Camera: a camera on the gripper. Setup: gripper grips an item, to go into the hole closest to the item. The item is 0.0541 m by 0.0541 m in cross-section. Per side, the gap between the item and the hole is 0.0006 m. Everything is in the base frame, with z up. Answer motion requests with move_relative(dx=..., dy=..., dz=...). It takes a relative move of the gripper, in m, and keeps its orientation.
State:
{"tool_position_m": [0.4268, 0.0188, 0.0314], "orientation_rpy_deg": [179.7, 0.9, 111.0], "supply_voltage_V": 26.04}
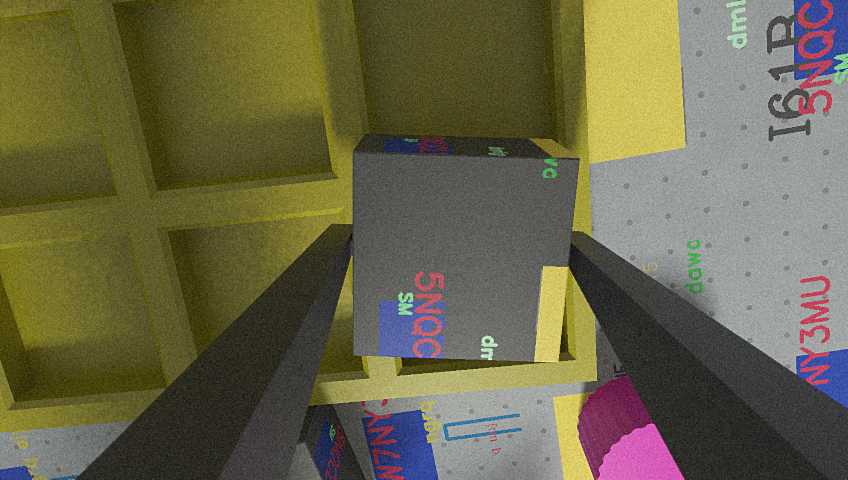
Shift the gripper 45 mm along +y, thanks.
move_relative(dx=0.0000, dy=0.0450, dz=0.0000)
